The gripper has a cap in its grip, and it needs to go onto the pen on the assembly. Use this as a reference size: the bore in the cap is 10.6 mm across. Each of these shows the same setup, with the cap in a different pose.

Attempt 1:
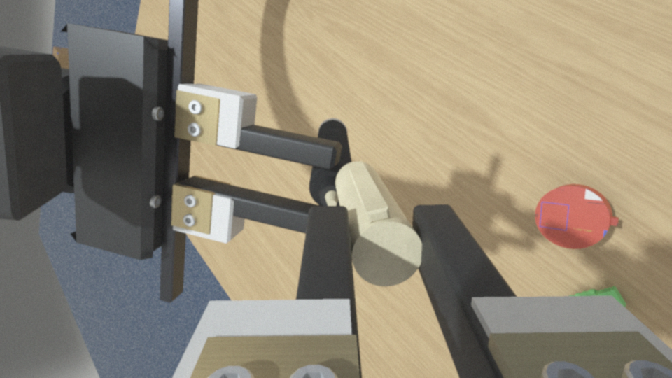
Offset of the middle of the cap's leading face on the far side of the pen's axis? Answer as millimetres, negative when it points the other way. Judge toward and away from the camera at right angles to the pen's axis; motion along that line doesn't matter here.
-7.9
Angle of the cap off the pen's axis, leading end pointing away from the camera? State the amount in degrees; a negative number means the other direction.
+3
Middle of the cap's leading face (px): (357, 182)
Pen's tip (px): (332, 204)

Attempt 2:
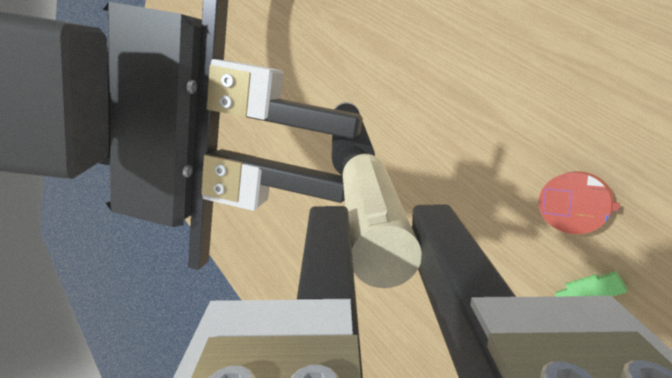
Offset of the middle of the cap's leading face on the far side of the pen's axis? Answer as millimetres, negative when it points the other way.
-2.4
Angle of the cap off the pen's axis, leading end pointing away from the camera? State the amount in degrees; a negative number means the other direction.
0
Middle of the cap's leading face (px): (364, 174)
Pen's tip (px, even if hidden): (355, 169)

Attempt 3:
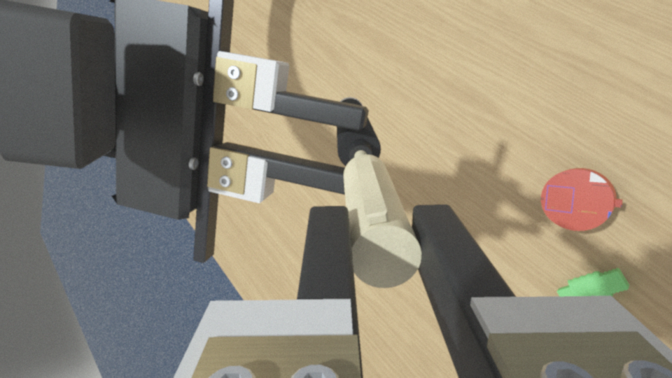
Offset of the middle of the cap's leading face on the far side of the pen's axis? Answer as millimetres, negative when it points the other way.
0.0
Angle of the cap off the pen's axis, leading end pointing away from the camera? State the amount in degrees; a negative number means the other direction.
0
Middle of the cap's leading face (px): (365, 175)
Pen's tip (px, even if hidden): (361, 161)
